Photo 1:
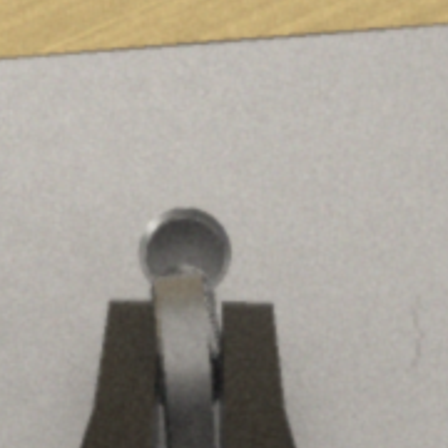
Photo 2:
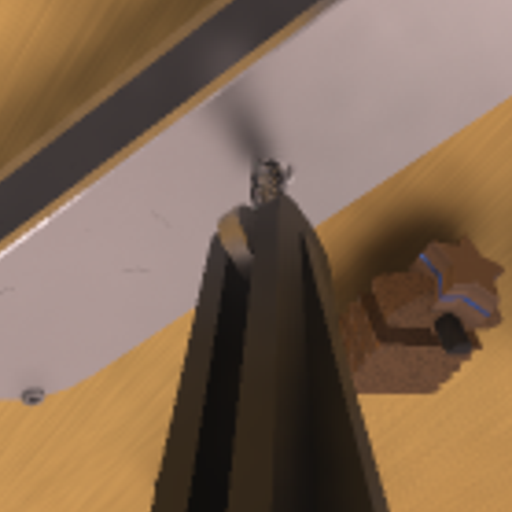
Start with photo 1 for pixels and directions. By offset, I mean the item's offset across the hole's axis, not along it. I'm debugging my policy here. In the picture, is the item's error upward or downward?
Downward
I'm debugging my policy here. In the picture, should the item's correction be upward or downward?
Upward
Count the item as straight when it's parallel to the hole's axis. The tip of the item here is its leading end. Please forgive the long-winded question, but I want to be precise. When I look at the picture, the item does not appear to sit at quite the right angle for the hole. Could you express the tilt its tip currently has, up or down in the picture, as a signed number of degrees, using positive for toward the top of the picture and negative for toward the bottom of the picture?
+25°
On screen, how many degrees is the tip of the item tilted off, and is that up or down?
25°, up
